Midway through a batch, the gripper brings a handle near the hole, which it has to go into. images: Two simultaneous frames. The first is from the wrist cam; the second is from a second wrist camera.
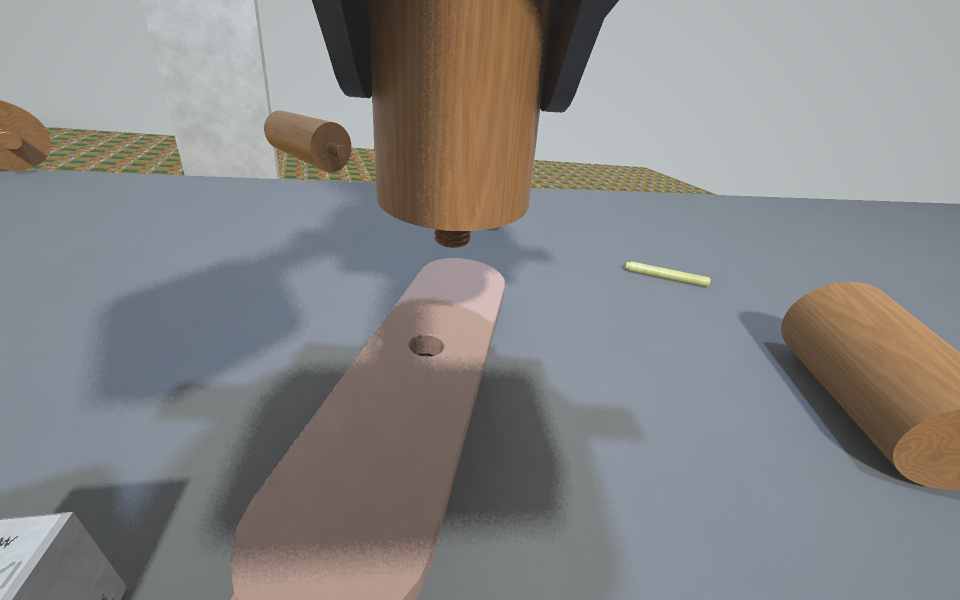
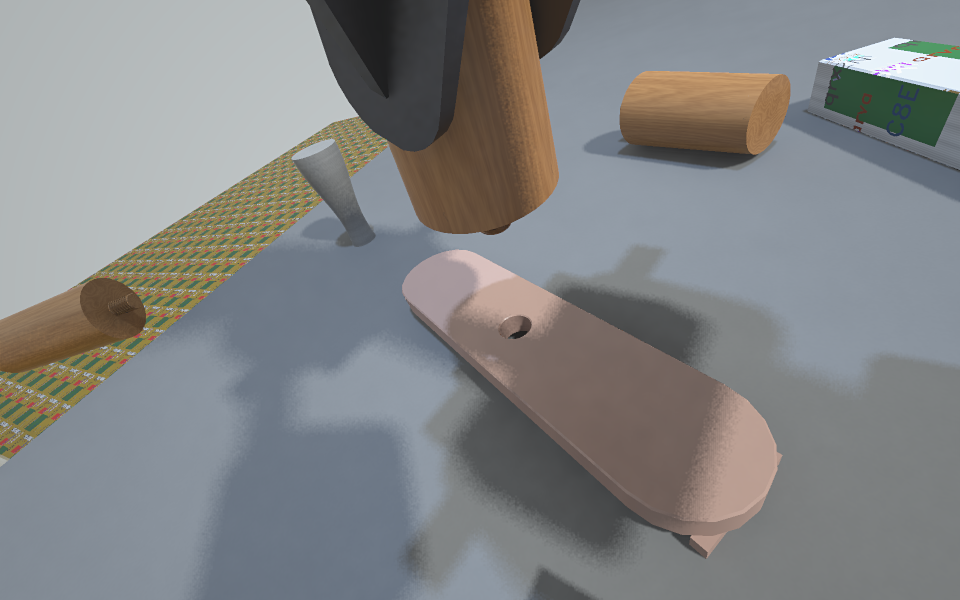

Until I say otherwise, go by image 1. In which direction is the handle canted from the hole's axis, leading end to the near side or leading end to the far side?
far side
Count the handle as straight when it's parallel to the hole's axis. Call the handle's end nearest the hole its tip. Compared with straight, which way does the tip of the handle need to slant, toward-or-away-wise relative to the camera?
Toward the camera
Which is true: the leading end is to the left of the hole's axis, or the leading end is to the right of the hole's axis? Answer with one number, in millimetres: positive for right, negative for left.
3.7
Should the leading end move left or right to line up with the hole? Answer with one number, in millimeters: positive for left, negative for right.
3.7
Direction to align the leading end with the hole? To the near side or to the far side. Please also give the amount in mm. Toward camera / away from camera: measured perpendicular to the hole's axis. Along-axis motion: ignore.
far side, 0.3 mm
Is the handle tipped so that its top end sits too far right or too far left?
left
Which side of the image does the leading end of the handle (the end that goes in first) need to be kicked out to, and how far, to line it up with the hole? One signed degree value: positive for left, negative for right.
4°
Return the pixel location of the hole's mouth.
(426, 344)
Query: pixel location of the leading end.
(452, 239)
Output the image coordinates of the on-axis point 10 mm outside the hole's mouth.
(429, 312)
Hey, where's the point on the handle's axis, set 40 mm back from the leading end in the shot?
(460, 17)
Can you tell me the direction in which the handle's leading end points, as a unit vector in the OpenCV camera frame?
[-0.08, 0.80, 0.60]
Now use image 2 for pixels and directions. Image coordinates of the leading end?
(495, 225)
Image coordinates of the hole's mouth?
(514, 326)
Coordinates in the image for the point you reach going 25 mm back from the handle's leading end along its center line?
(464, 116)
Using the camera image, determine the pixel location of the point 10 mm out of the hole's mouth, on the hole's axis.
(506, 299)
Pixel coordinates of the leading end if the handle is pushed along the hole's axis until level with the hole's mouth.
(523, 317)
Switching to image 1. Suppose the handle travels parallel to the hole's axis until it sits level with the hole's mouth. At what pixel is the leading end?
(440, 346)
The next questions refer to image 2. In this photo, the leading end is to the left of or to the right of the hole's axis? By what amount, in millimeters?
right, 3.0 mm
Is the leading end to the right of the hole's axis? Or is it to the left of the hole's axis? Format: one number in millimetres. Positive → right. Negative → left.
3.0
